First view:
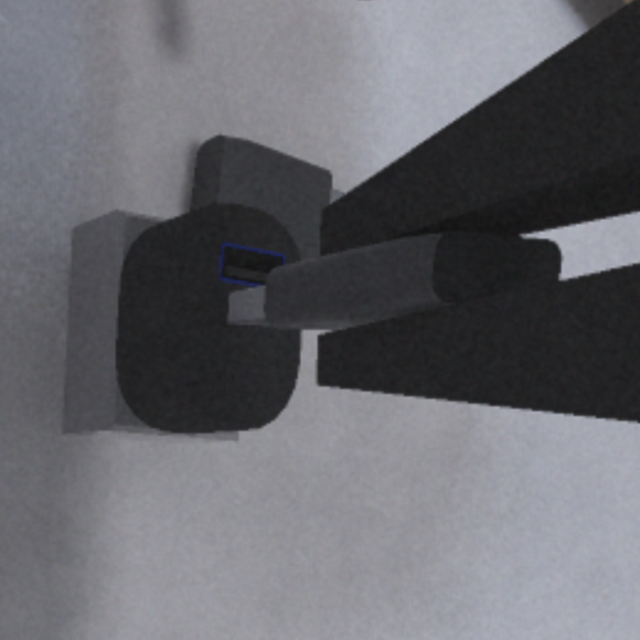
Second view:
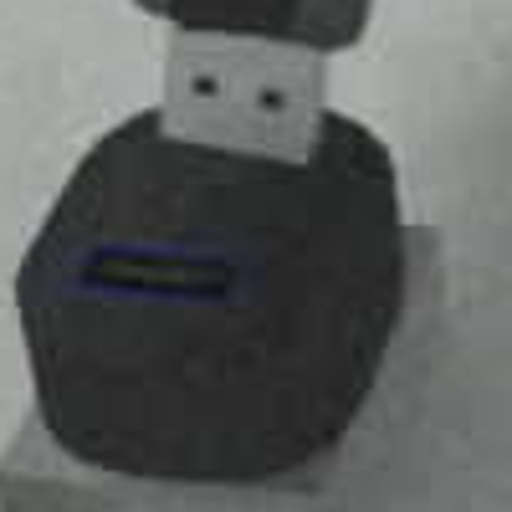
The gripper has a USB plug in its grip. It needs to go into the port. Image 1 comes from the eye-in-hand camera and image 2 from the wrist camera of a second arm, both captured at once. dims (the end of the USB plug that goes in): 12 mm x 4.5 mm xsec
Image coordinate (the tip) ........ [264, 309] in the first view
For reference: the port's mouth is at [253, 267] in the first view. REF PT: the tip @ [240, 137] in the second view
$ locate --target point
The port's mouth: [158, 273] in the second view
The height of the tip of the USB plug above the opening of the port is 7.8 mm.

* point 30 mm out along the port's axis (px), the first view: [435, 216]
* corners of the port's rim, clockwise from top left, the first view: [223, 244], [284, 256], [282, 288], [221, 277]
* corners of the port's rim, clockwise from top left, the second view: [95, 245], [243, 262], [223, 302], [73, 285]
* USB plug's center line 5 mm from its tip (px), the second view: [245, 85]
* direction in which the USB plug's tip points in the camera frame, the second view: [-0.13, 0.82, 0.56]
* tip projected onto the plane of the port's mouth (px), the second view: [251, 213]
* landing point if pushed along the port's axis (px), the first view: [224, 318]

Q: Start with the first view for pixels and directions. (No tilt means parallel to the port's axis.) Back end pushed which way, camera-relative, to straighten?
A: Away from the camera.

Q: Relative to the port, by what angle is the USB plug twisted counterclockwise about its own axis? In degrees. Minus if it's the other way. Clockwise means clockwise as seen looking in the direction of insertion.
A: 3

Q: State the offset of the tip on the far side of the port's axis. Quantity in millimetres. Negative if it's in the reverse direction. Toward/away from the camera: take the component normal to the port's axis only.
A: -7.4

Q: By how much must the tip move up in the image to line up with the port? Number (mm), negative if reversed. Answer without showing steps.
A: 6.5

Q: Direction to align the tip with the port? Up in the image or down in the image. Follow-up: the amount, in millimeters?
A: up, 6.5 mm

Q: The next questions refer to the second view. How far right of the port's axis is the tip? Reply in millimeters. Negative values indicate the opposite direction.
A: 8.0
